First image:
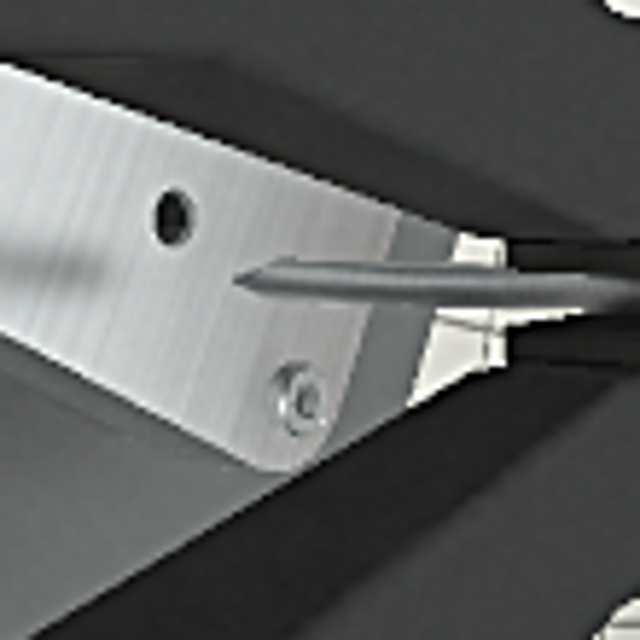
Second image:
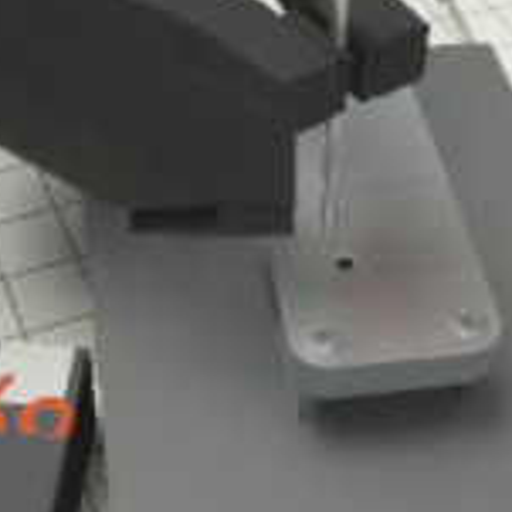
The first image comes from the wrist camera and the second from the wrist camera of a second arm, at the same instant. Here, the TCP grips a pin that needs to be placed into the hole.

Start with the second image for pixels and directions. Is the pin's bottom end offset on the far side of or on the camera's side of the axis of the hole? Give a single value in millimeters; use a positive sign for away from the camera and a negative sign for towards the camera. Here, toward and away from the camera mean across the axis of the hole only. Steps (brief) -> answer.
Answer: The second image: tip at (328, 250), hole at (345, 261)
The first image: tip at (234, 280), hole at (174, 218)
Let g be the gap along the axis, d the offset away from the second image's camera, and s the offset to the right in the second image
s ≈ -2.8 mm
In the second image it looks 1.6 mm out along the axis: 0.7 g + 0.72 d + 0.01 s = 1.6
In the first image it looks 4.1 mm out along the axis: 0.72 g - 0.54 d + 0.43 s = 4.1
Solving: g = 5.2 mm, d = -2.8 mm
Answer: -2.8

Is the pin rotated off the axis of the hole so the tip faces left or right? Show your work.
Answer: Tip at (328, 250)
30 mm back along its center line: (335, 94)
If it were straight, that would be at (342, 105)
The difference has a component of 7.9 px left
At about 6.87 px/mm, that's 7.9 / 6.87 = 1.1 mm
Its rear end leans asin(1.1 / 30) = 2° that way, so its tip points right
Answer: Right

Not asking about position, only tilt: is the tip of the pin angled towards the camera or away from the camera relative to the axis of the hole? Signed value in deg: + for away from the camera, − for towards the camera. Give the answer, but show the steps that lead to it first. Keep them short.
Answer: If it were straight, the pin would be seen about 45° from end-on
It's seen about 50° from end-on
Its rear end leans 50 - 45 = 5° away from the camera, so its tip points towards the camera
Answer: -5
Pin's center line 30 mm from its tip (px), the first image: (592, 288)
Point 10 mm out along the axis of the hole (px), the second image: (349, 218)
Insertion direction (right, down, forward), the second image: [-0.02, 0.67, 0.74]
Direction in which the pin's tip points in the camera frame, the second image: [0.01, 0.74, 0.68]
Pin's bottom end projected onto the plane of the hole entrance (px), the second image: (326, 272)
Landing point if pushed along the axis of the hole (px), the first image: (176, 277)
